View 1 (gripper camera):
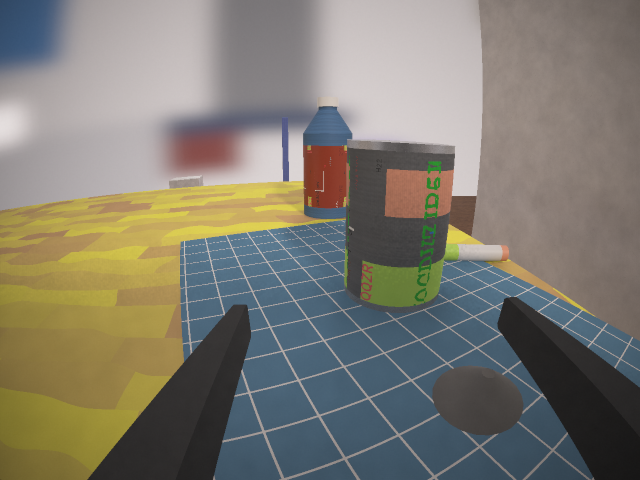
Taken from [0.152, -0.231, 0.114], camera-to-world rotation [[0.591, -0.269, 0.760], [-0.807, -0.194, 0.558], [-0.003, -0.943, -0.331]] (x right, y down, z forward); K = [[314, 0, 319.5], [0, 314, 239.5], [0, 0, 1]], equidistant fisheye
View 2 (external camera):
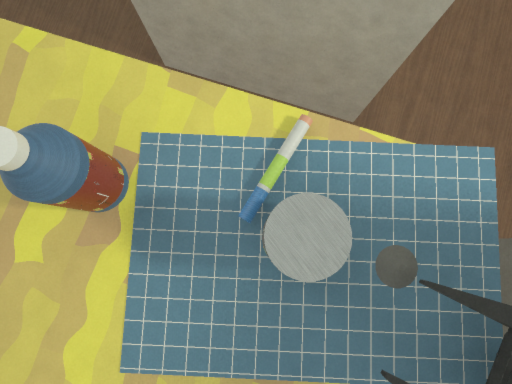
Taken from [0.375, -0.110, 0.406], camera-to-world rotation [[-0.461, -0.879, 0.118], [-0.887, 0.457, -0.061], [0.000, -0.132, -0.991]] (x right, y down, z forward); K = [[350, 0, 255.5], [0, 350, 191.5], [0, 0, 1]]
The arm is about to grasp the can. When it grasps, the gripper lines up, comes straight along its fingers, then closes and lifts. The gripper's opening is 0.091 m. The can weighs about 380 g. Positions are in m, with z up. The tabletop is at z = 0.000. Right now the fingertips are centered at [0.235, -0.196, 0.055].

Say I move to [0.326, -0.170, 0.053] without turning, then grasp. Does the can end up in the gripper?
No

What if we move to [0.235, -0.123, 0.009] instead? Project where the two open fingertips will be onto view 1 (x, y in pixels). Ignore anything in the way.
[173, 340] and [335, 347]

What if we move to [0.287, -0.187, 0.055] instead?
[316, 263] and [492, 260]
